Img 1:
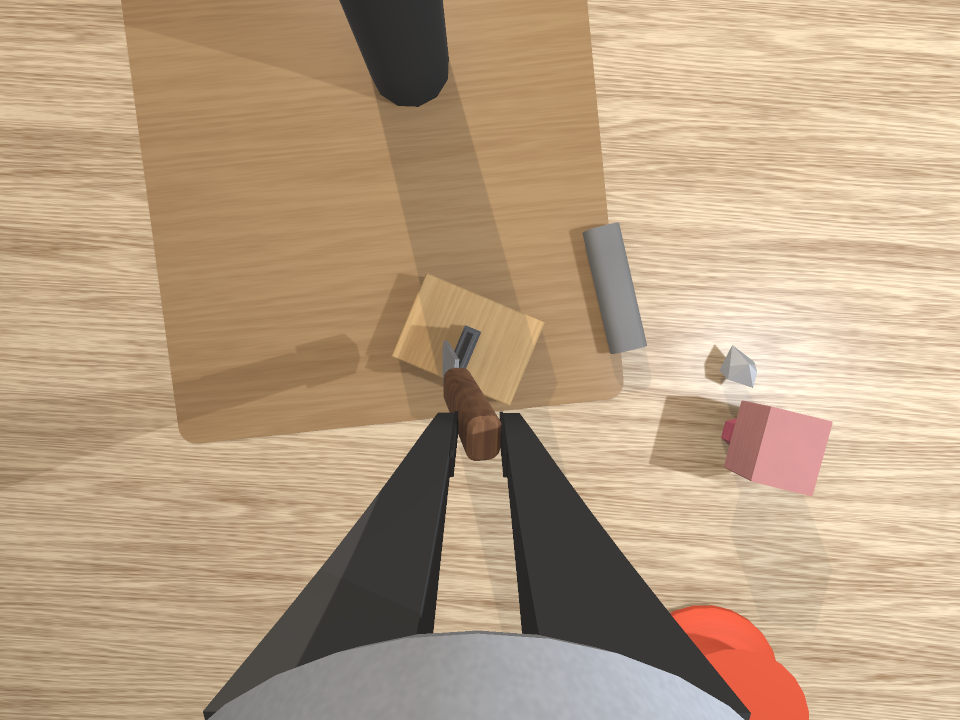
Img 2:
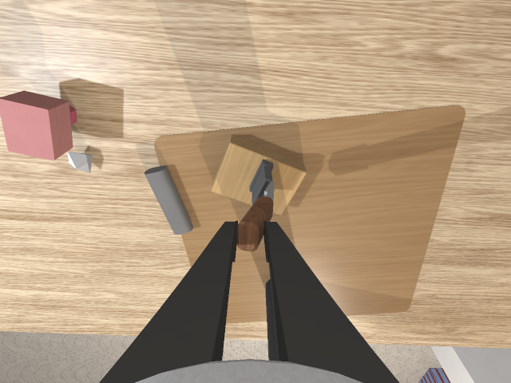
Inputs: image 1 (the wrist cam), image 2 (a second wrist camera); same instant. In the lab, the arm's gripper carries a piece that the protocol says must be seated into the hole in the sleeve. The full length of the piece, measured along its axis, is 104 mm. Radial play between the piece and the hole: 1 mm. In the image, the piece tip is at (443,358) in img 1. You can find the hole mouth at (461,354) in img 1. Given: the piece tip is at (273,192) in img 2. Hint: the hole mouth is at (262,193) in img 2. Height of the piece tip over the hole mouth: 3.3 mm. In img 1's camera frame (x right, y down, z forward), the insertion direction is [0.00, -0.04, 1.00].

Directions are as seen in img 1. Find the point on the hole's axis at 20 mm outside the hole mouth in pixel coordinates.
(459,355)

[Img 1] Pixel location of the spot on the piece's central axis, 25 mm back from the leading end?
(450,372)

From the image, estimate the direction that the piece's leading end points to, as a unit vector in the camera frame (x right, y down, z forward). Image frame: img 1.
[-0.23, -0.30, 0.92]

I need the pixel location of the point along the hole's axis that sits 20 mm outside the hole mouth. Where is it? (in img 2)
(262,204)

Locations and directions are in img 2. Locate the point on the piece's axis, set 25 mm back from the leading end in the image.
(269,200)

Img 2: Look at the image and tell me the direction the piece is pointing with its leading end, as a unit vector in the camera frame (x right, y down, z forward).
[0.23, -0.24, 0.94]

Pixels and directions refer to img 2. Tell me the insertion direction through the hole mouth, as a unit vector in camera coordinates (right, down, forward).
[0.00, -0.51, 0.86]

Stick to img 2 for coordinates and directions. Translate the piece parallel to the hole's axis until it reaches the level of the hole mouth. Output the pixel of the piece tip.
(273,191)

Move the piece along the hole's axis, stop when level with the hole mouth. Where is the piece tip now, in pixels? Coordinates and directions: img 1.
(443,358)

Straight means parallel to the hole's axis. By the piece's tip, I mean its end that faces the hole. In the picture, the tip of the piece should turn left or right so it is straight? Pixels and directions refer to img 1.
right

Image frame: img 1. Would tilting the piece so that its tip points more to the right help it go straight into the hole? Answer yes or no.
yes

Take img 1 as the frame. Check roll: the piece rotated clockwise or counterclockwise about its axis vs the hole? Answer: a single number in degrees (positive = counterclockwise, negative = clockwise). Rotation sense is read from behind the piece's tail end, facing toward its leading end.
+22

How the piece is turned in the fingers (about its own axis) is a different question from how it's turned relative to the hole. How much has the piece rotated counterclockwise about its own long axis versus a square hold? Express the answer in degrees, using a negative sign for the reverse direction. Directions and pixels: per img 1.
-2

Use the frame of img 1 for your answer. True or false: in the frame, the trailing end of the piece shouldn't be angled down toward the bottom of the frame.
True

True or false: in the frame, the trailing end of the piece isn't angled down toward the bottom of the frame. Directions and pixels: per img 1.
False

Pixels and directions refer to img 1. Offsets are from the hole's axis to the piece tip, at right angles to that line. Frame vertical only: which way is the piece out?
Toward the bottom

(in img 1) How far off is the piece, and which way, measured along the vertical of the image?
2.4 mm toward the bottom

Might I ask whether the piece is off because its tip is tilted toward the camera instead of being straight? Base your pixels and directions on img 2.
No

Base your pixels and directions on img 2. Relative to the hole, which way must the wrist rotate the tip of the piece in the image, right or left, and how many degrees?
Left, 11 degrees

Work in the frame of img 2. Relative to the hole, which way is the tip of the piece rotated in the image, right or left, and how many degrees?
Right, 11 degrees
